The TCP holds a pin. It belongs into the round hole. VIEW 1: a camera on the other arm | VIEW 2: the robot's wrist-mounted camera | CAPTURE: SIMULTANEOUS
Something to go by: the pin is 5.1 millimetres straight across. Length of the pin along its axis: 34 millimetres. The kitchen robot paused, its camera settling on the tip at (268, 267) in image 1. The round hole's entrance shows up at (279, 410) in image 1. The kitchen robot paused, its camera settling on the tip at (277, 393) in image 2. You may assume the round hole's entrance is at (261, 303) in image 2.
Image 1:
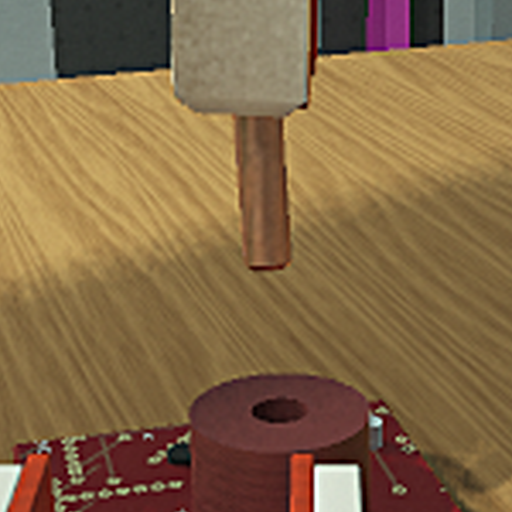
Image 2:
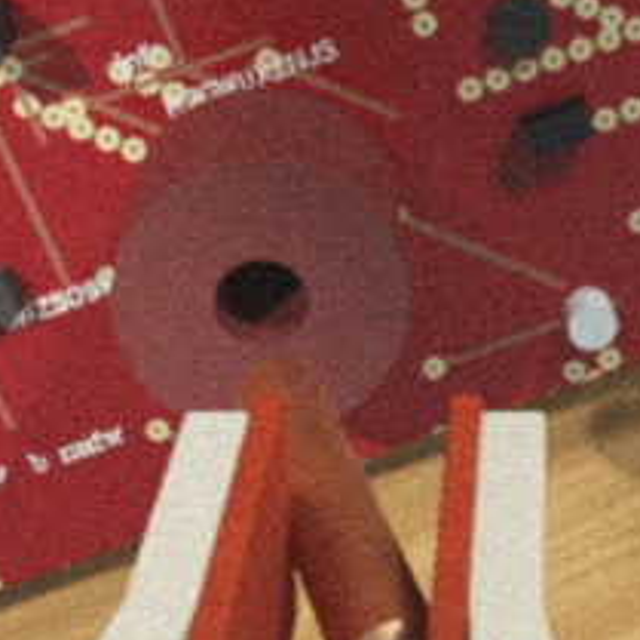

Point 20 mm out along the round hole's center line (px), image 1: (276, 234)
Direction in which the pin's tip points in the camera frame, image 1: [0.06, 0.97, 0.23]
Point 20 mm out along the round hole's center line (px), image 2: (254, 443)
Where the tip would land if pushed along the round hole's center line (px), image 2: (280, 288)
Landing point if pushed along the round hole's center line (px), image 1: (271, 405)
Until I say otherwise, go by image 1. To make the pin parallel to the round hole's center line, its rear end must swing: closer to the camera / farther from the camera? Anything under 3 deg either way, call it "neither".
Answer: Closer
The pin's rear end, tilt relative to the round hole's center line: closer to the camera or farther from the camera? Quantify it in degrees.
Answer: Farther, 10 deg
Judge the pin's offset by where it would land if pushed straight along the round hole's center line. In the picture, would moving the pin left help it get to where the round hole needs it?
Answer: No
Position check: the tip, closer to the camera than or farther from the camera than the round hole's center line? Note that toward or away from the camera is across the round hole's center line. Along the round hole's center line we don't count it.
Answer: Farther
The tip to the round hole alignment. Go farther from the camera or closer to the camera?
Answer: Closer
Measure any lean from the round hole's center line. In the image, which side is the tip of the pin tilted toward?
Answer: Right
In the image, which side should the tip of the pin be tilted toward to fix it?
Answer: Left
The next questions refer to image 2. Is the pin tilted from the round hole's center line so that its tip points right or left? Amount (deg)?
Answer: Left, 9 deg
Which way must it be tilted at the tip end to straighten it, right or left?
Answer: right
